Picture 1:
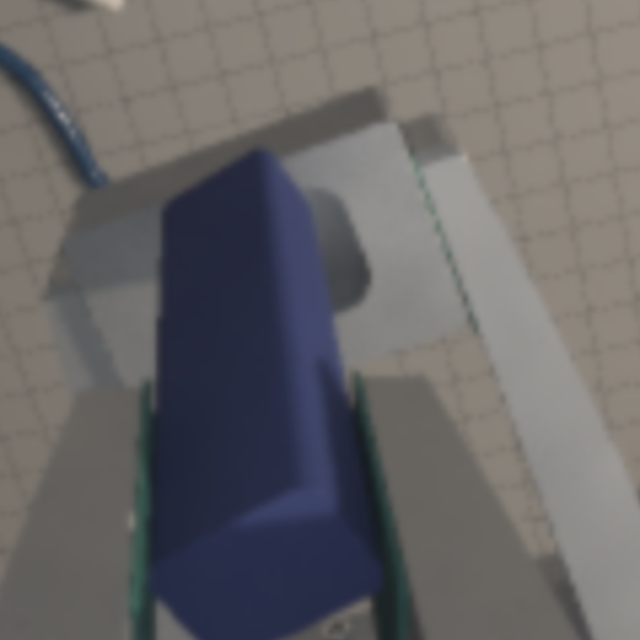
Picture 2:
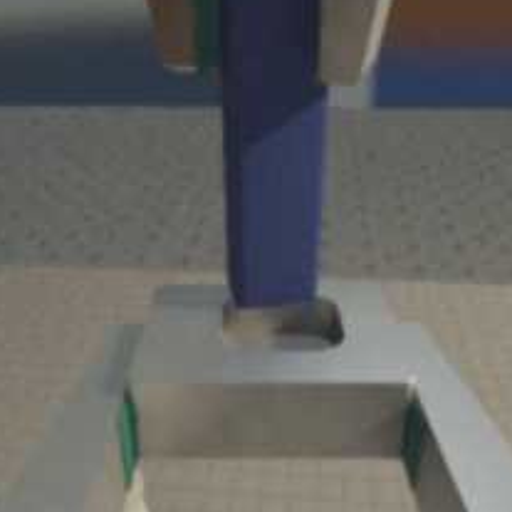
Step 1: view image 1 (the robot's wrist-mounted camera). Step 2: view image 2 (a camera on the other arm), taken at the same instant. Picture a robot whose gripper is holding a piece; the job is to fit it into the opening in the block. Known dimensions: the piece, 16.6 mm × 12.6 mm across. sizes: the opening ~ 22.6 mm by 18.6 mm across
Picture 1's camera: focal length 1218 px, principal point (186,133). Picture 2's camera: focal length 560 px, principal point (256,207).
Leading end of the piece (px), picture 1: (236,212)
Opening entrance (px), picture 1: (276,266)
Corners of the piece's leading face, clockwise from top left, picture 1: (154,208), (264,141), (318,216), (210,279)
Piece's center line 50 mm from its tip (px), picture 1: (256,469)
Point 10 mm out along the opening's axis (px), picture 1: (278,300)
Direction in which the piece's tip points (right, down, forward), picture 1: [0.00, -0.40, 0.92]
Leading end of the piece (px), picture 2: (270,286)
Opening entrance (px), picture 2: (281,320)
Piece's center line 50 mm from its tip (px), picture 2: (274,32)
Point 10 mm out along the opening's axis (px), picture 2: (282,273)
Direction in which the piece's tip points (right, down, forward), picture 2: [0.00, 0.89, 0.46]
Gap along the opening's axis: 1.8 mm
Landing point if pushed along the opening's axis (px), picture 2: (270,294)
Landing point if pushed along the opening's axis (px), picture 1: (236,207)

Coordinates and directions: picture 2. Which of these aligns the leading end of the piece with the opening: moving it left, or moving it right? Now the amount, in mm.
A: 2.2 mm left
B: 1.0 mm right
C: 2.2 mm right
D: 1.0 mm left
C

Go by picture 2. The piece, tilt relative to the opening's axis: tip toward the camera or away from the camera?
Away

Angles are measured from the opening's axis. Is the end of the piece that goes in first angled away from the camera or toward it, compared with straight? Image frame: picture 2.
away

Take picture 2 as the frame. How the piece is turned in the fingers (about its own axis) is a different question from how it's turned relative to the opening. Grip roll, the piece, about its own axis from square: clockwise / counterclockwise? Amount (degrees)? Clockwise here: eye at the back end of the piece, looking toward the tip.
Counterclockwise, 31.5°

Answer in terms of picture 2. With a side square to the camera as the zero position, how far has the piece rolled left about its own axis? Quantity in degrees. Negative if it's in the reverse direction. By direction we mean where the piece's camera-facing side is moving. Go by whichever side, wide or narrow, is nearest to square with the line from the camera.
-13.9

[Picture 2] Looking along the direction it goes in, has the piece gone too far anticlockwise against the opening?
Yes

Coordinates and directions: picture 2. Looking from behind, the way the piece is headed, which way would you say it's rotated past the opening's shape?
Counterclockwise.

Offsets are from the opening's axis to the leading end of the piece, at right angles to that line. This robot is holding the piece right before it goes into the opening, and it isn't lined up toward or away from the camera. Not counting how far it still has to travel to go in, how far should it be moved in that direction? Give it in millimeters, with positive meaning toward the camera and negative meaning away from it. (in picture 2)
+9.6 mm

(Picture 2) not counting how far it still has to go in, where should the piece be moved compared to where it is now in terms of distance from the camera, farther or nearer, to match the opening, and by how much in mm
nearer, 9.6 mm
